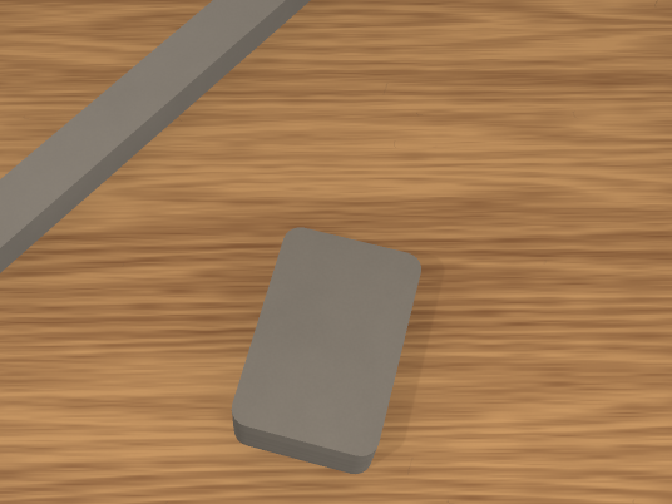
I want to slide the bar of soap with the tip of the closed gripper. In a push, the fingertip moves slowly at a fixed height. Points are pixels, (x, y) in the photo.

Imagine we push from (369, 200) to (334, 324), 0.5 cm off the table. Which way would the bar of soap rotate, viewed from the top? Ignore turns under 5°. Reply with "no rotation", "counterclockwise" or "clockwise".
no rotation
